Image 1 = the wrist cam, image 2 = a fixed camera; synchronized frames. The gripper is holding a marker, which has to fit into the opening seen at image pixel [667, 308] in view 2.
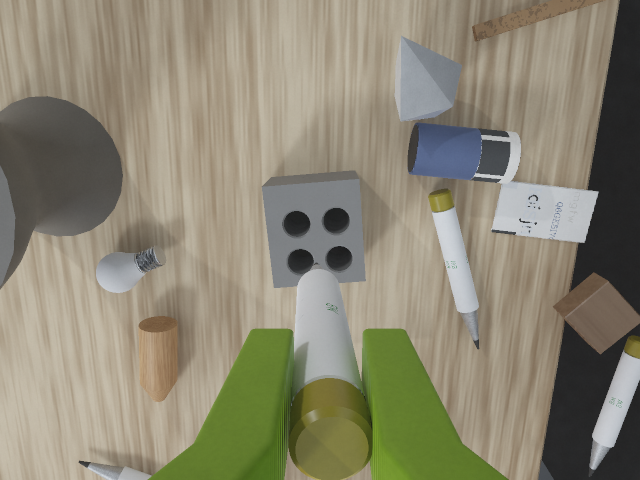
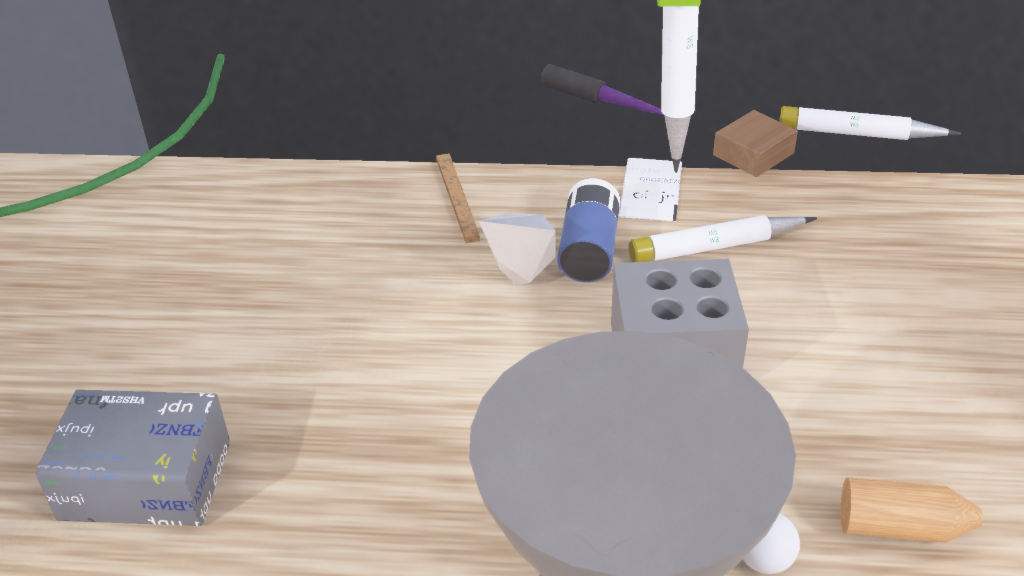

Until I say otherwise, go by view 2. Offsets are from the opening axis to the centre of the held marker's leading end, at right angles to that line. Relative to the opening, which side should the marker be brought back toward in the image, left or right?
Right
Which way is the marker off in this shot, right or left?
It's off to the left.
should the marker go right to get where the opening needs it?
yes
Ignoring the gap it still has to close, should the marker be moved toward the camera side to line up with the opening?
Yes
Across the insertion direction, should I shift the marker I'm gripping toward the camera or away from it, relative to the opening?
I should shift it toward the camera.
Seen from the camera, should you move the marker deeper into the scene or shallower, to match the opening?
Shallower
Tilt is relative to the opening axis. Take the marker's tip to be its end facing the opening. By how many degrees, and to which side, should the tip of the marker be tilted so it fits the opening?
3° to the left
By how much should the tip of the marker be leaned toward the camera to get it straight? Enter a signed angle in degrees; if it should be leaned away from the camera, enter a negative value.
-2°
